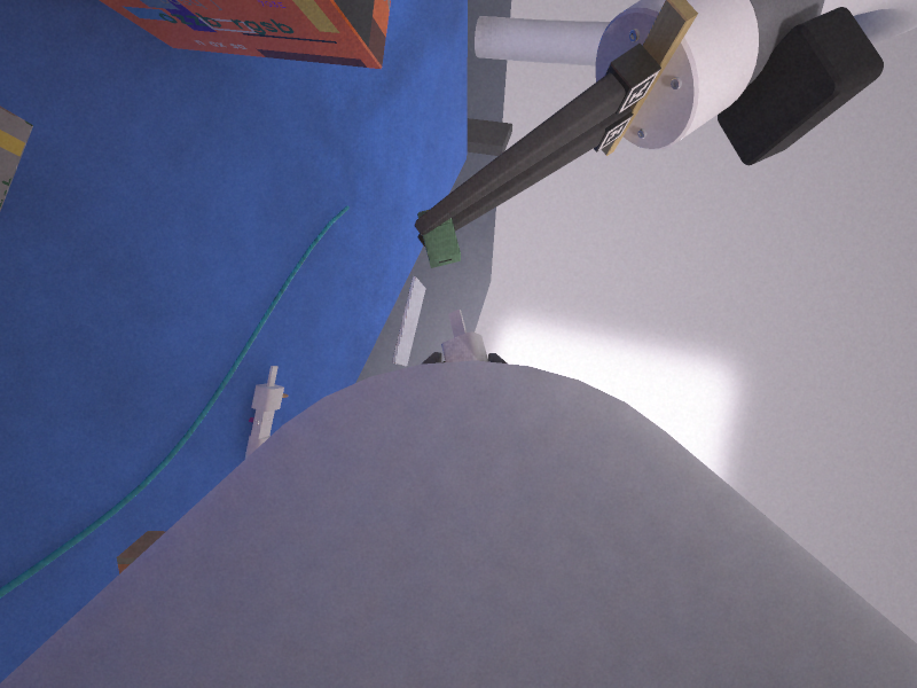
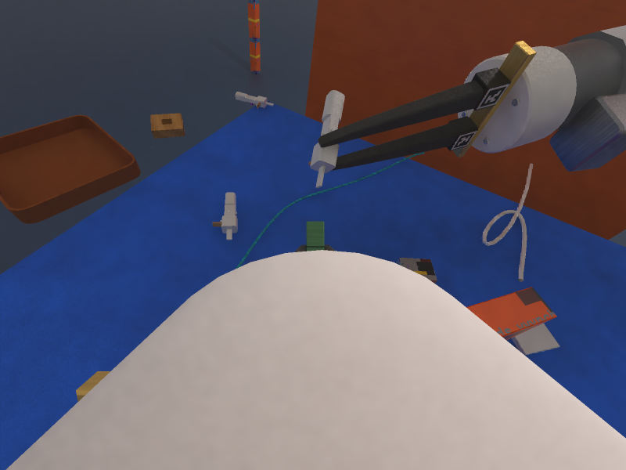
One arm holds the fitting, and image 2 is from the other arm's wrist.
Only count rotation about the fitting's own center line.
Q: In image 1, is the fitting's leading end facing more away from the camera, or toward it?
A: away

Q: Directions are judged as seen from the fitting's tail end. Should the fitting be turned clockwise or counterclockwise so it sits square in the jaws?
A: clockwise
